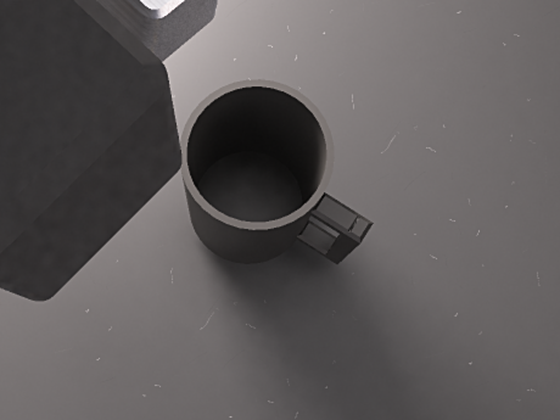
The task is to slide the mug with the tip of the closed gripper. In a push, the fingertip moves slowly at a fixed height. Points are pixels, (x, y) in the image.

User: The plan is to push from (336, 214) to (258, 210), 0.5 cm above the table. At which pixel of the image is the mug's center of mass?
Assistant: (261, 192)

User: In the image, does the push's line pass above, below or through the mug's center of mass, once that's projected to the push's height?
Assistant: Through it

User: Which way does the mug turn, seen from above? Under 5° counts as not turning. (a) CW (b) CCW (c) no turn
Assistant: c
